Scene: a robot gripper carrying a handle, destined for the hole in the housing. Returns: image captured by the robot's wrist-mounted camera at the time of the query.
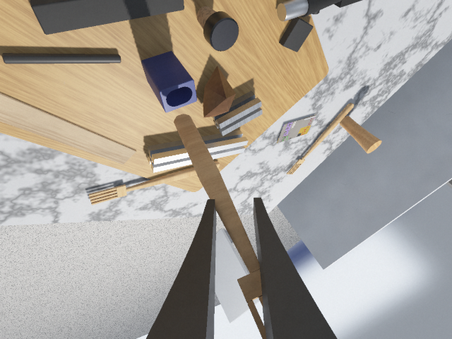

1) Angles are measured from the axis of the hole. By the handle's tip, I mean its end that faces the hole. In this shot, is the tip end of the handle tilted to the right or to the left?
It's tilted to the right.
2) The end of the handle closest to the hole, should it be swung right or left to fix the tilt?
It should be swung left.
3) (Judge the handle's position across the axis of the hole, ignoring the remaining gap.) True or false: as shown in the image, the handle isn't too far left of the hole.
False
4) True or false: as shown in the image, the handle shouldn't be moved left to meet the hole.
True
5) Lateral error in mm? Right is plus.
-7.0 mm
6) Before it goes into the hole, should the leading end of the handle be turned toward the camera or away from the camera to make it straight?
toward
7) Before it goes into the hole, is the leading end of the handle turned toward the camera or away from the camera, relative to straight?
away
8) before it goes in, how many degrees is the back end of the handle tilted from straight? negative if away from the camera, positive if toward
+7°
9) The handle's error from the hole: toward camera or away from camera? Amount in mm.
Away from camera, 4.9 mm.
